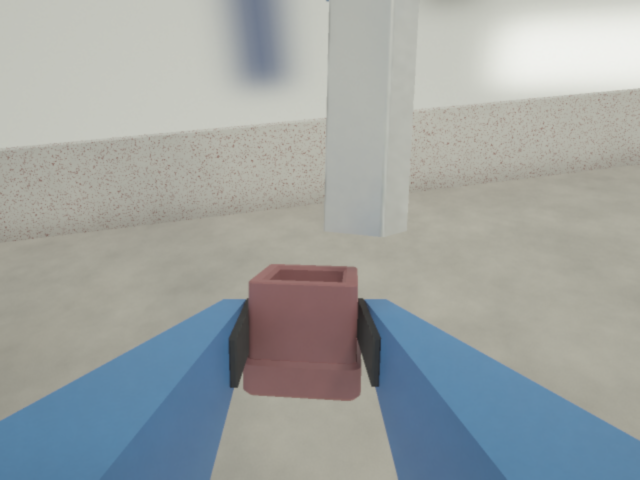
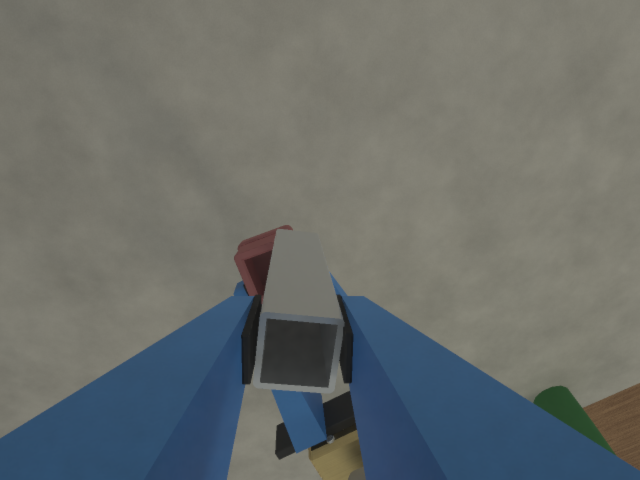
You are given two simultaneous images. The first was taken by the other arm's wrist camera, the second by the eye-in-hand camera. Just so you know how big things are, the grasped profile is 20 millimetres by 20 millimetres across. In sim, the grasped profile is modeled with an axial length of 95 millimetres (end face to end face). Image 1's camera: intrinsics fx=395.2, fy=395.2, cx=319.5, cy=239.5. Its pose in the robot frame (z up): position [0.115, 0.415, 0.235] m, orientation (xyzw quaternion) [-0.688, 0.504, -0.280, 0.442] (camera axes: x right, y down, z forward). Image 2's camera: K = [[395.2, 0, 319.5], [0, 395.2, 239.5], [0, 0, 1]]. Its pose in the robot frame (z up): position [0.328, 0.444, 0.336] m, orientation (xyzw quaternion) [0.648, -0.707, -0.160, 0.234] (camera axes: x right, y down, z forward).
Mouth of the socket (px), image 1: (308,273)
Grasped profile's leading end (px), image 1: (366,230)
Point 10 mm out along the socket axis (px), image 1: (308,239)
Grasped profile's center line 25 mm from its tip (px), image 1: (369,148)
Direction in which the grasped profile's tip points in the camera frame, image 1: [-0.02, 0.99, 0.15]
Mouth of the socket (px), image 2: (270,272)
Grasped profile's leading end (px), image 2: (295,251)
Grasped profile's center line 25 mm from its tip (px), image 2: (295,267)
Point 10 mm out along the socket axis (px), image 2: (268,278)
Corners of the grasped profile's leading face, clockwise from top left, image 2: (276,228), (319,233), (313,273), (272,269)
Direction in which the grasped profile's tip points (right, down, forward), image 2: [-0.07, -0.23, 0.97]
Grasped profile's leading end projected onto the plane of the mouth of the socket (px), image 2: (295,246)
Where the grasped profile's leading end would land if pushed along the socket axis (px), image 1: (364,270)
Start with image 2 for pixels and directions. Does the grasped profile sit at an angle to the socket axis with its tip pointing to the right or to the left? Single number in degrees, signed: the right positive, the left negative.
-1
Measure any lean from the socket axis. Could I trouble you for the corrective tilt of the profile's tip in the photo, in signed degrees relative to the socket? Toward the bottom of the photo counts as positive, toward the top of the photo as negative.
+2°
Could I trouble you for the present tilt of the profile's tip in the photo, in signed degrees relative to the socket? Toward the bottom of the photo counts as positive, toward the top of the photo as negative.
-2°
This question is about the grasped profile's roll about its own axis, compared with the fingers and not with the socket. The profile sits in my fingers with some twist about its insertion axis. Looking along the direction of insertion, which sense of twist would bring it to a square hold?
Counterclockwise
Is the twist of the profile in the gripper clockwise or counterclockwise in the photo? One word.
clockwise
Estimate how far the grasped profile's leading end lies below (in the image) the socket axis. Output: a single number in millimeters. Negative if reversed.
-14
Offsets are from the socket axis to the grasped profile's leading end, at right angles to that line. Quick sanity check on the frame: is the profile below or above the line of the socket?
Above
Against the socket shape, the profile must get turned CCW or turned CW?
CCW
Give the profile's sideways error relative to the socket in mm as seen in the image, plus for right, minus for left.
+13 mm
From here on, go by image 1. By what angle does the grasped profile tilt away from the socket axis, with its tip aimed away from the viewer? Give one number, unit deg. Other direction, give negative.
2
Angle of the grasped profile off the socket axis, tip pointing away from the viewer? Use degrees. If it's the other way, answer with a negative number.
2
